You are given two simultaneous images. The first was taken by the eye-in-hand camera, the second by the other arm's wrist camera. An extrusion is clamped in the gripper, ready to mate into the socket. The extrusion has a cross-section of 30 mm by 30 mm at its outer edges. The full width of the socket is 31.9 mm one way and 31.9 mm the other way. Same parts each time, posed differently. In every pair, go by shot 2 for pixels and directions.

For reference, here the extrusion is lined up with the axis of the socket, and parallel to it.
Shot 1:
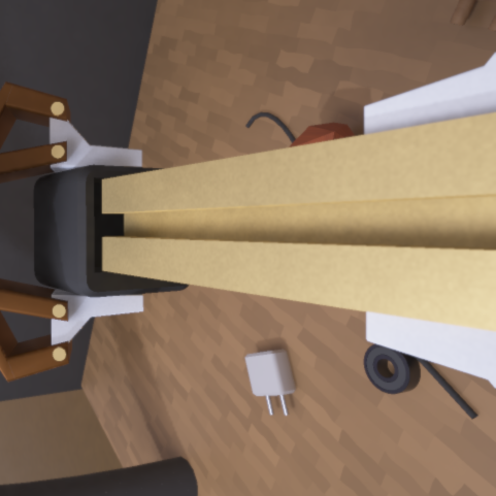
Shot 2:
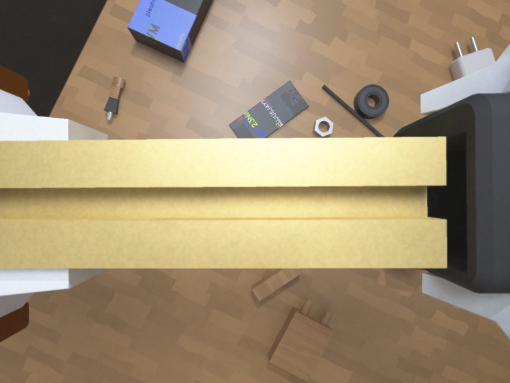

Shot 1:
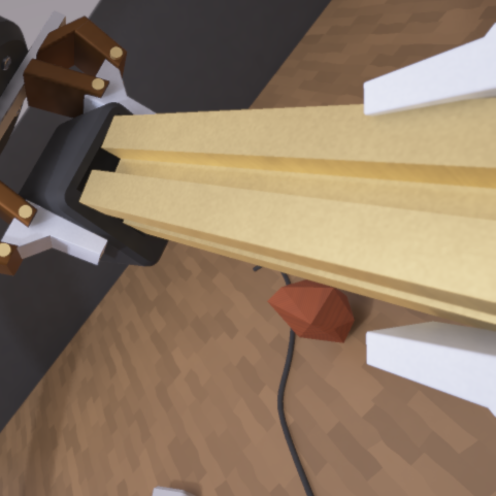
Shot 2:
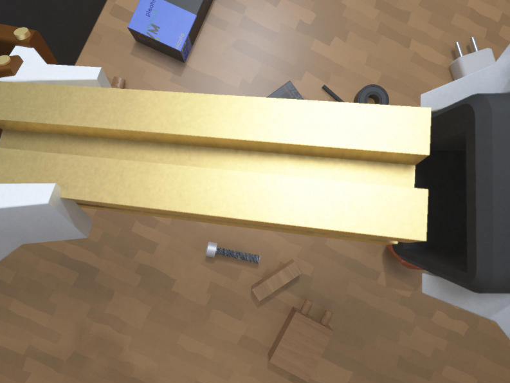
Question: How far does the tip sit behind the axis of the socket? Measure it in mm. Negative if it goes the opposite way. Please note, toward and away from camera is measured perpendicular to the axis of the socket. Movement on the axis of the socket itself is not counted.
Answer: -3.9

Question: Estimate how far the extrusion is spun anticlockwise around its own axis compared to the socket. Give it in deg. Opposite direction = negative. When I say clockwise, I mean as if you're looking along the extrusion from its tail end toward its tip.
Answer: 10

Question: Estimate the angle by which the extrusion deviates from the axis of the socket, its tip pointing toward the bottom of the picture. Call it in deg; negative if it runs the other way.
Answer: 6

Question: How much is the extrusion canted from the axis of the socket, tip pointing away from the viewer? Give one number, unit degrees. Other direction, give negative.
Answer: -7

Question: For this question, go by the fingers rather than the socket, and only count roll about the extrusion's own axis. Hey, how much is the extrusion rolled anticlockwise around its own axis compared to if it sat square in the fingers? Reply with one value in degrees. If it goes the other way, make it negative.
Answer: -21
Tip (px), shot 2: [405, 186]
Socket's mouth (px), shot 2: [428, 201]

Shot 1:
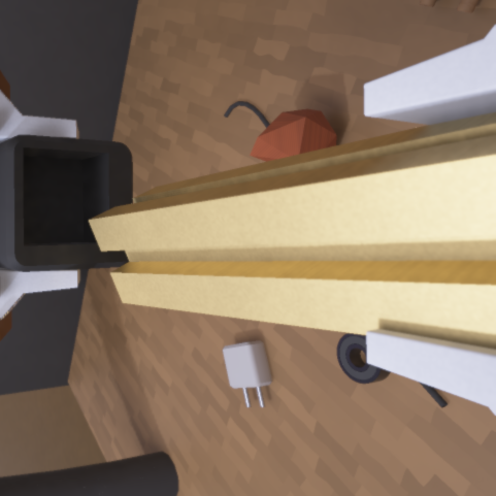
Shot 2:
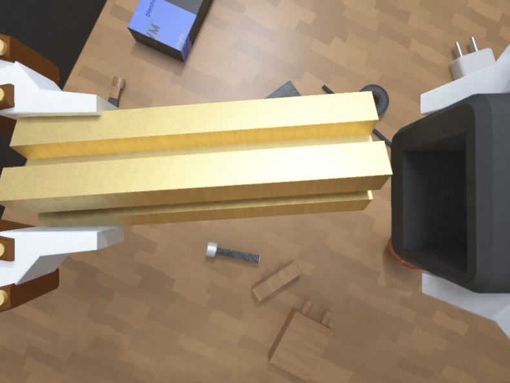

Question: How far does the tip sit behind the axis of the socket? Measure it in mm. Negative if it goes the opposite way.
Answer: 23.7

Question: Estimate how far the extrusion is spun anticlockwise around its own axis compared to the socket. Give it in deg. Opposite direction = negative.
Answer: 23

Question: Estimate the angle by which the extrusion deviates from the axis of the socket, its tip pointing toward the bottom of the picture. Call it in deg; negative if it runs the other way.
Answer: -4

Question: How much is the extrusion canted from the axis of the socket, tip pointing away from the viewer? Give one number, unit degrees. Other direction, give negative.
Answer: 0

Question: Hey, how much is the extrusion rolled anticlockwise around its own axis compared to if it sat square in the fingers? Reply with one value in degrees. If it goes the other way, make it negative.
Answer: 23
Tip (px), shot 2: [367, 154]
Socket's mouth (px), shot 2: [428, 201]

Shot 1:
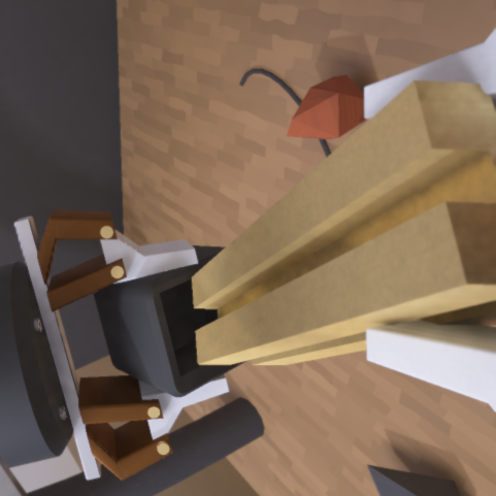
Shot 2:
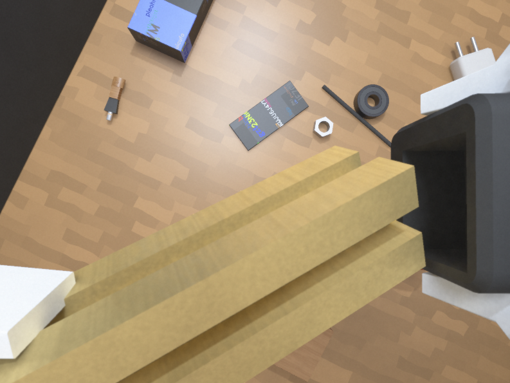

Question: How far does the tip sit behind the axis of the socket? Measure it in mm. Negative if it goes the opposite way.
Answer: 4.1

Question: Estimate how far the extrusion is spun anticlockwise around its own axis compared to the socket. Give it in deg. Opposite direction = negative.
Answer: -22

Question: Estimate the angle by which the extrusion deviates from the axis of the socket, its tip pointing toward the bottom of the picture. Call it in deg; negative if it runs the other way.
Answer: -25

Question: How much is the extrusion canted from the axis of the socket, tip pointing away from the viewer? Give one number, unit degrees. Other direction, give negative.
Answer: 15

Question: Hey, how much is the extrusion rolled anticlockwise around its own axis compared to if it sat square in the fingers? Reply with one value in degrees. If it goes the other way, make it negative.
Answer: -2
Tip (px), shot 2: [376, 201]
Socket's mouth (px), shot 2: [428, 201]

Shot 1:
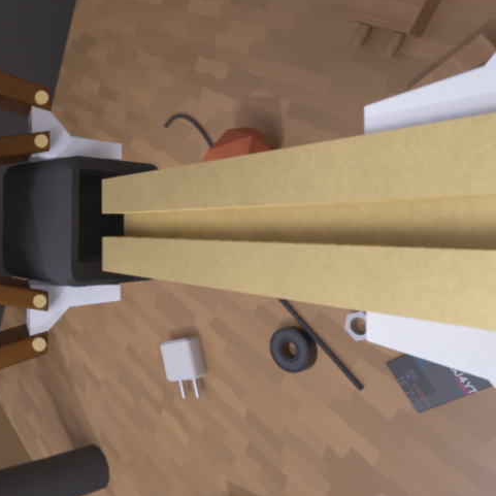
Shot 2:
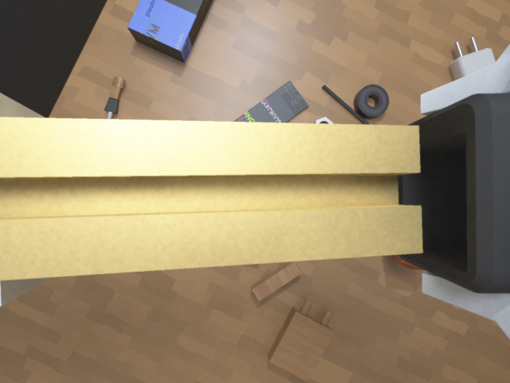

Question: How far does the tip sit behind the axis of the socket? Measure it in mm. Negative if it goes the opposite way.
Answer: 1.7

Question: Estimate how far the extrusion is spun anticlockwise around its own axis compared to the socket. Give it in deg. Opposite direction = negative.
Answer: 0

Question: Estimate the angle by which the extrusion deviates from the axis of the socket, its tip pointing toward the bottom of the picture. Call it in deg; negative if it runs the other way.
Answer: -1

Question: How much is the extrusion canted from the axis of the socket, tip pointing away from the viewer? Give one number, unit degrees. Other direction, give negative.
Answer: 12

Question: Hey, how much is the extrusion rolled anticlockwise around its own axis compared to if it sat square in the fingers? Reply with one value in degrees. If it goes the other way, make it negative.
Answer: 0
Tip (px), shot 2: [383, 190]
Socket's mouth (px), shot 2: [428, 201]

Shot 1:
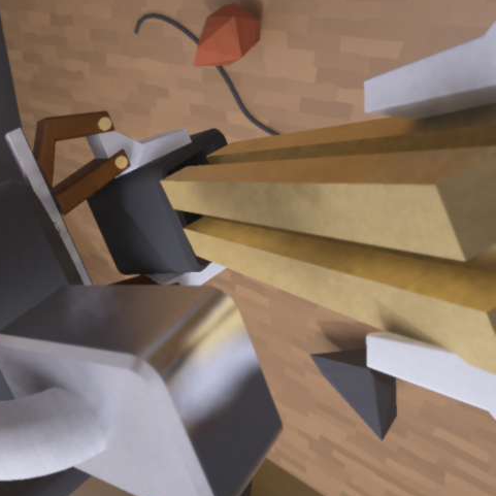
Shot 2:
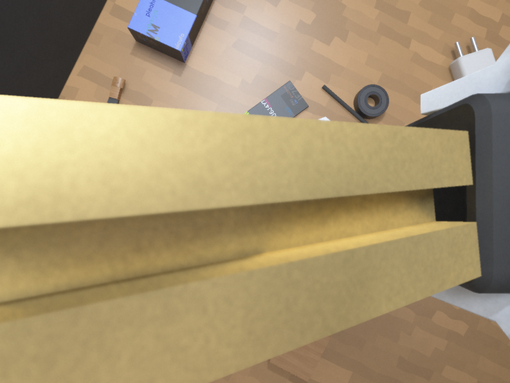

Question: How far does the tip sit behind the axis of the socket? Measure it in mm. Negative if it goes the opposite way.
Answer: -9.2

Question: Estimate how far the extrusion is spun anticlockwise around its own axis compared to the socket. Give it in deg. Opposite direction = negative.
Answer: 2

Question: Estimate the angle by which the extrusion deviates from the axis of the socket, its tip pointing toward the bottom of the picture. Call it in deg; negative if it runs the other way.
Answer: -4

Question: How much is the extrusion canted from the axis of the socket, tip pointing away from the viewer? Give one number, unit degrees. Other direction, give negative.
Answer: 32

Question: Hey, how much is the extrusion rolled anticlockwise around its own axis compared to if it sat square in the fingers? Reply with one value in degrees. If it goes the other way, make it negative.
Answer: 28
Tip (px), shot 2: [407, 205]
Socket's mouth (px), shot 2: [428, 201]
